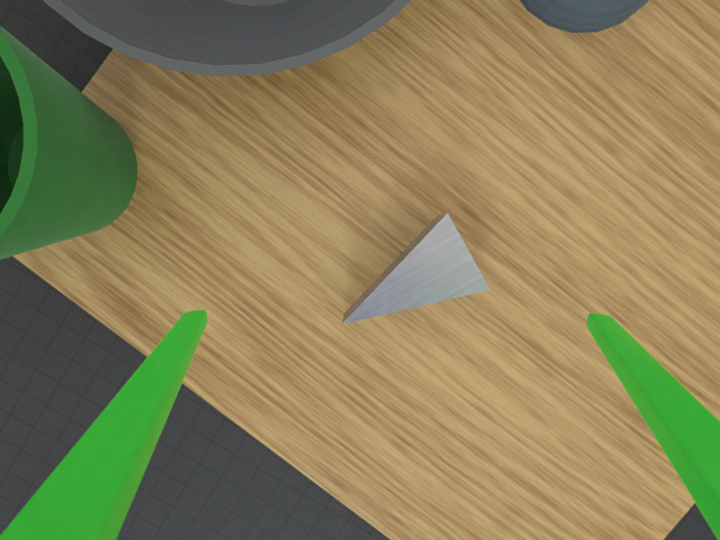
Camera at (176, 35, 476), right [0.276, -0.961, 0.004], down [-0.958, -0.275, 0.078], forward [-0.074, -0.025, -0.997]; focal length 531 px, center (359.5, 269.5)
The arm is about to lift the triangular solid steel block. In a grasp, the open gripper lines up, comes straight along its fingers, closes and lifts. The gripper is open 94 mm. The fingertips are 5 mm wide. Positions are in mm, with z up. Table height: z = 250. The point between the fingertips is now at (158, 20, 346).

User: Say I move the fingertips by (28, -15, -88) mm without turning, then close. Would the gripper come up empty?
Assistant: Yes
